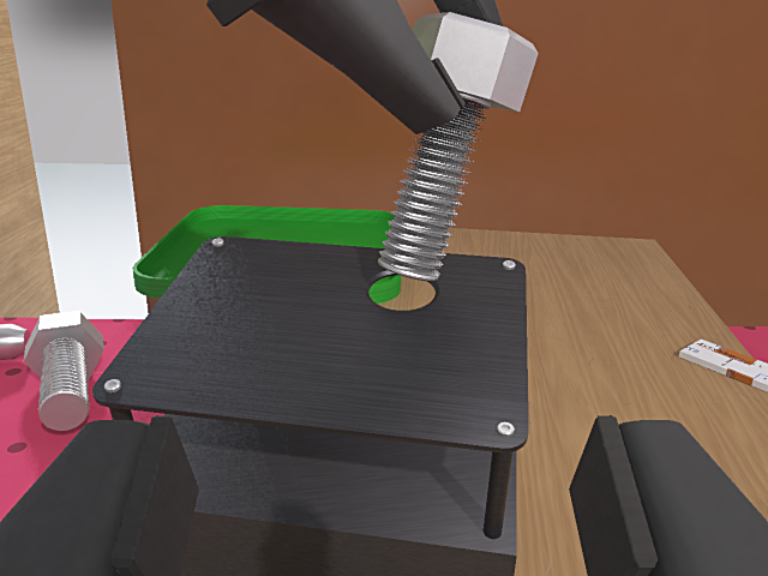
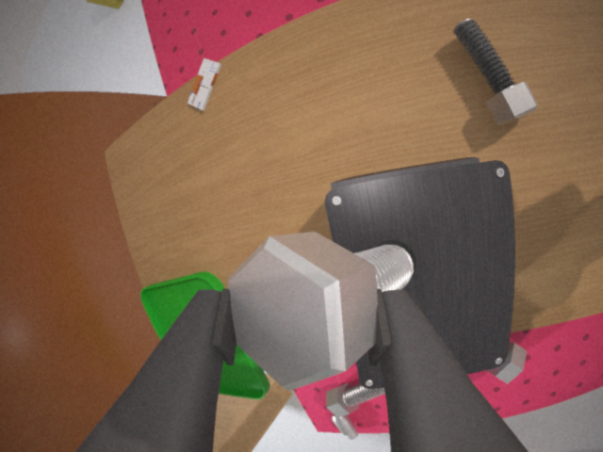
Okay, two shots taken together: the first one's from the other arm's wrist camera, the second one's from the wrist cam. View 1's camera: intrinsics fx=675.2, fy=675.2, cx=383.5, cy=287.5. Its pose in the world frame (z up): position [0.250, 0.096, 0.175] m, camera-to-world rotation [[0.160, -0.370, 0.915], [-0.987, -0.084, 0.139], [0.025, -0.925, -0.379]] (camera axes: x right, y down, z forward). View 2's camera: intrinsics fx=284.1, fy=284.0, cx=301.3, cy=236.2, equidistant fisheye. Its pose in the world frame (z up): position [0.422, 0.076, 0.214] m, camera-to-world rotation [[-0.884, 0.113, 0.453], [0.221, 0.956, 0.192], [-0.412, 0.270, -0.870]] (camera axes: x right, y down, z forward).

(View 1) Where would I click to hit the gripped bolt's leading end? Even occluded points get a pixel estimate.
x=407, y=271
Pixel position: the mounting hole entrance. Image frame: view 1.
x=402, y=288
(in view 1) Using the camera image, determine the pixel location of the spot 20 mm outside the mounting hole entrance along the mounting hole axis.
x=402, y=232
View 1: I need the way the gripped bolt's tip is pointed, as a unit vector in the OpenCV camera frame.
[-0.27, 0.94, 0.23]
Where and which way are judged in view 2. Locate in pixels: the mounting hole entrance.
x=390, y=265
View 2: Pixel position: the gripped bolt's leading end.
x=391, y=267
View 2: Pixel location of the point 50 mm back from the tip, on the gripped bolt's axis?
x=329, y=297
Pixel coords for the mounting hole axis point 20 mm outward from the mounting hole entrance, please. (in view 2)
x=394, y=283
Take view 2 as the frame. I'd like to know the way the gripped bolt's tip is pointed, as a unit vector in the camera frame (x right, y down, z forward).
[0.60, -0.07, 0.79]
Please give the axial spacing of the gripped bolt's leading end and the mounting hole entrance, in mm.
7 mm
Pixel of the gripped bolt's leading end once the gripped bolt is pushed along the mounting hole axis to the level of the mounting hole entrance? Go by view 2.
x=390, y=262
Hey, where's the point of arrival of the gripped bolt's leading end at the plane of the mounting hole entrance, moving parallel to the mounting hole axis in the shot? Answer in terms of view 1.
x=407, y=289
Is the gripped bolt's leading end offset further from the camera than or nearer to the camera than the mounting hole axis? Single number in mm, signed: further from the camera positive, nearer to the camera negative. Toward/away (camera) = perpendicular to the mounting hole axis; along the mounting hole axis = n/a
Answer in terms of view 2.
-2
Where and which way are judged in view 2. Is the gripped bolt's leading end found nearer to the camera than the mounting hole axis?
Yes
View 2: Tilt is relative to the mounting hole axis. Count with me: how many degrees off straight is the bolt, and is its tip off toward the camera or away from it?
15 degrees, away from the camera.
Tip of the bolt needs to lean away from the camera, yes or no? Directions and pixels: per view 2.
No
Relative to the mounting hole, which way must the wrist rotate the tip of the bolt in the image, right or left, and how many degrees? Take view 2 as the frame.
Left, 21 degrees
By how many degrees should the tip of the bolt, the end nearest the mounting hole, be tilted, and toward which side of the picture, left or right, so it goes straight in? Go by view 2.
21° to the left
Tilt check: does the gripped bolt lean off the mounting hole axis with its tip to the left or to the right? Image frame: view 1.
Left
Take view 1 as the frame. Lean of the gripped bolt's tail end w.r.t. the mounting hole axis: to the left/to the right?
Right
